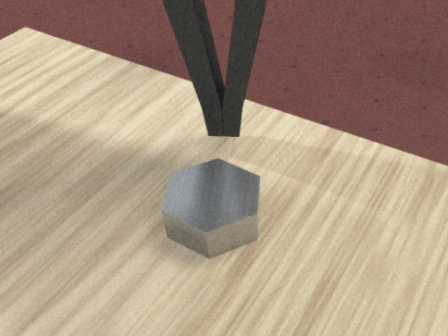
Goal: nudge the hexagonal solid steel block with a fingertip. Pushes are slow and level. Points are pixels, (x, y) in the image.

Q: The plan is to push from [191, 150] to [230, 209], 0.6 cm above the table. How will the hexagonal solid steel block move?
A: It slides, and turns clockwise by about 35° (seen from above).
